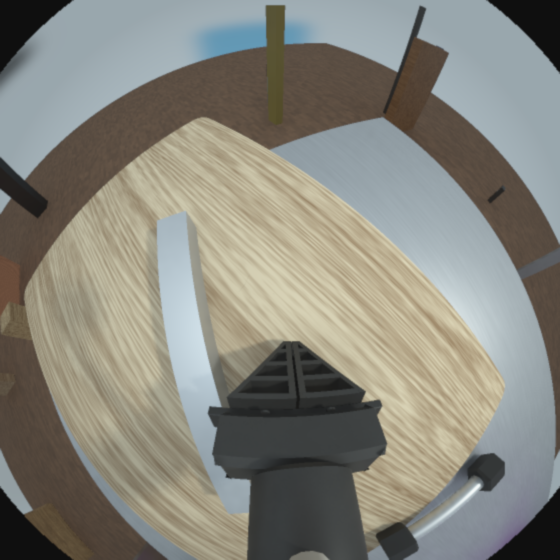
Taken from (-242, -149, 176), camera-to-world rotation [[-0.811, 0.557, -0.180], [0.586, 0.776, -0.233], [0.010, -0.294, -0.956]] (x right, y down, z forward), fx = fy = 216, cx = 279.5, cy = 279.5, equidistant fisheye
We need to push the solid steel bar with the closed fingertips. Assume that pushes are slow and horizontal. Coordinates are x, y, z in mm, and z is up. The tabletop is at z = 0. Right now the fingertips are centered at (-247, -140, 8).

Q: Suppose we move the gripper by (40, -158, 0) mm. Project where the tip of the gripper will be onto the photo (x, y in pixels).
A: (162, 232)

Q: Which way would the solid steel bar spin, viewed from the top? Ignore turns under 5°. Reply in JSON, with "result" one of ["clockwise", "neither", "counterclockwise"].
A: {"result": "counterclockwise"}

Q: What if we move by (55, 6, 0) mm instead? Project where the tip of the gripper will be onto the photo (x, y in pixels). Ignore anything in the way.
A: (237, 394)

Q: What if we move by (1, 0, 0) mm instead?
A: (290, 350)
